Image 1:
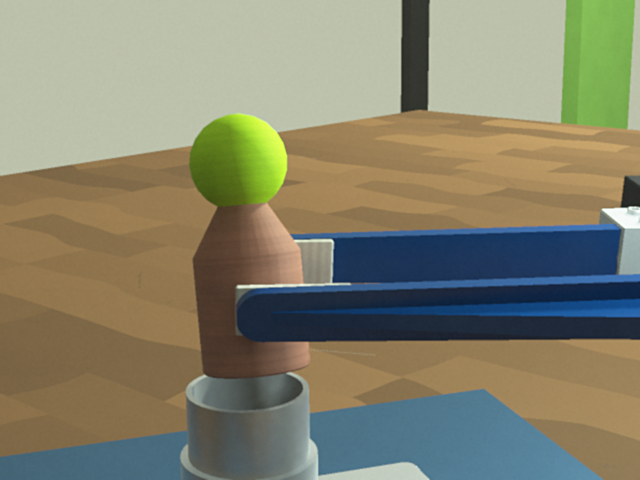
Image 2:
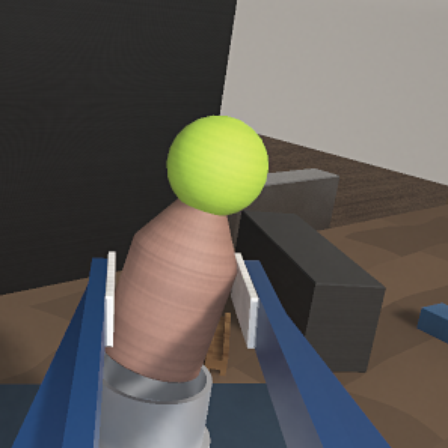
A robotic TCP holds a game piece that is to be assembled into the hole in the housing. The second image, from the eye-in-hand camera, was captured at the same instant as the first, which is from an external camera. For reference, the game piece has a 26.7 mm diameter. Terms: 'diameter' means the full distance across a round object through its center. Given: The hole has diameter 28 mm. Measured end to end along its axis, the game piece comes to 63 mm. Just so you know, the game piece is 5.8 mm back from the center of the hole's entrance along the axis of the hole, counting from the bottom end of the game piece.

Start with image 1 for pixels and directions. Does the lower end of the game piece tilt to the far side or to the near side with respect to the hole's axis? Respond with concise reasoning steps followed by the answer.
If it were straight, the game piece would be seen about 70° from end-on
It's seen about 81° from end-on
Its upper end leans 81 - 70 = 11° to the far side, so its lower end points to the near side
=> near side

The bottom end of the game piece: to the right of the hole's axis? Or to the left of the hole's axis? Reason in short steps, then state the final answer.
Lower end at (256, 368), hole at (247, 388)
Gap along the axis ≈ 5.8 mm
Pushed straight in, it lands at (257, 390)
Its miss has a component of 9.9 px right
Scale that way ≈ 4.0 px/mm
Offset = 9.9 / 4.0 = 2.5 mm
=> right

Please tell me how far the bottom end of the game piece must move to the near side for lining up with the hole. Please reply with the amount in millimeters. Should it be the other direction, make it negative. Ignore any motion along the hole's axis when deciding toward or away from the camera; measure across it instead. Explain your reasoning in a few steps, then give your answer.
Image 1: lower end at (256, 368), hole at (247, 388)
Image 2: lower end at (149, 355), hole at (152, 371)
Let g be the gap along the axis, d the offset away from image 1's camera, and s the offset to the right in image 1
s ≈ 2.5 mm
In image 1 it looks 4.8 mm out along the axis: 0.93 g + 0.37 d = 4.8
In image 2 it looks -1.6 mm across the axis (right is positive): 1.0 d + 0.04 s = -1.6
Solving: g = 5.8 mm, d = -1.7 mm
=> -1.7
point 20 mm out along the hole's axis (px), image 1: (245, 312)
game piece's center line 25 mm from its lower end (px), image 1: (247, 268)
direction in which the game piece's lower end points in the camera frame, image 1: [0.09, 1.00, 0.05]
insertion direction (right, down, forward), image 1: [0.01, 0.97, 0.24]
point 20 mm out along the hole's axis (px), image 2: (162, 301)
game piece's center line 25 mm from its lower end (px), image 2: (181, 266)
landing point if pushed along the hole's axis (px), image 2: (146, 375)
